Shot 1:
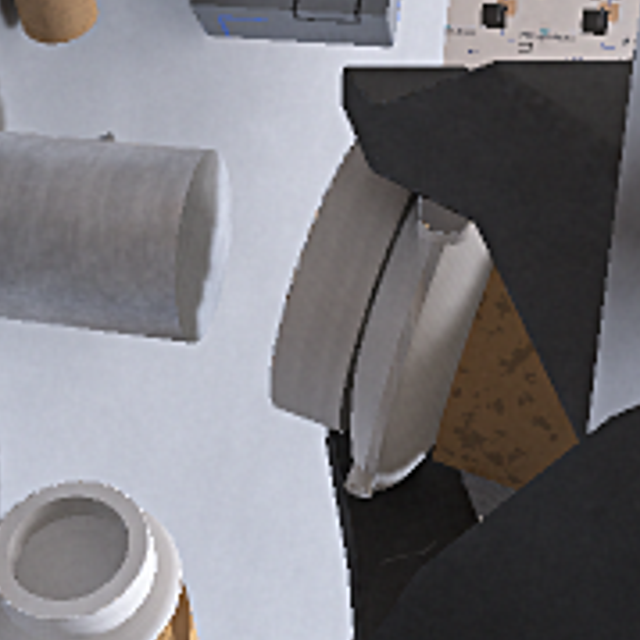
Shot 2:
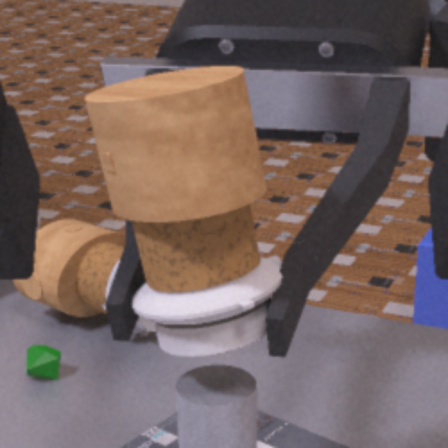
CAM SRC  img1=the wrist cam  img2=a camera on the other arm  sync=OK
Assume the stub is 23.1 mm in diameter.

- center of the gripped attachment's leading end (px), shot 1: (324, 269)
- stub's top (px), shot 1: (204, 246)
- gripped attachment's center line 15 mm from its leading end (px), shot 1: (451, 312)
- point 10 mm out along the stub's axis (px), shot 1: (287, 255)
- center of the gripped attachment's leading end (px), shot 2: (217, 332)
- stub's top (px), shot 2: (216, 384)
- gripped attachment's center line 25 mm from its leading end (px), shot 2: (198, 248)
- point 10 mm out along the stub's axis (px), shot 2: (215, 353)
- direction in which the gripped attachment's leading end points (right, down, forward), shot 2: [0.20, 0.92, 0.35]
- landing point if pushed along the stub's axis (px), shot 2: (218, 378)
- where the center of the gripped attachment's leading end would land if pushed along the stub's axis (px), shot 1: (196, 255)
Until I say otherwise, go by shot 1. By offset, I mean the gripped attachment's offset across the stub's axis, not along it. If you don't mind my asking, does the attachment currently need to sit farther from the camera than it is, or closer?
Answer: farther
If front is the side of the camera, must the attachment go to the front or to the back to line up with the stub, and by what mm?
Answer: To the back, 3.0 mm.
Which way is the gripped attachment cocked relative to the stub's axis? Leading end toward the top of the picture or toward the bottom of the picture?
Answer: up
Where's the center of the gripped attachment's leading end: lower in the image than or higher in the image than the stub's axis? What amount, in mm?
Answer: 1.2 mm lower
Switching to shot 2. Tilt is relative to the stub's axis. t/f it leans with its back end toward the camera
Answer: false
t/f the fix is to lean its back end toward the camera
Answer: true
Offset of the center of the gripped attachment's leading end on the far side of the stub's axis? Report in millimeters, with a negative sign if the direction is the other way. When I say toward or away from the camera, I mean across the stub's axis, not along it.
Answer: 3.1
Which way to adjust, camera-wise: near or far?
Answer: Near.
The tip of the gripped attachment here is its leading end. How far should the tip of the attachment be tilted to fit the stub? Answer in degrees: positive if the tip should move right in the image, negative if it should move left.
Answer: -10°
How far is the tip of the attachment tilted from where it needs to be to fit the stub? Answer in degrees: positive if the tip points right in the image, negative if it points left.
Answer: +10°
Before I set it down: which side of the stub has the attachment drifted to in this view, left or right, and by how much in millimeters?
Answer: Right, 0.9 millimeters
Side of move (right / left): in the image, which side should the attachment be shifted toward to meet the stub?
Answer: Left
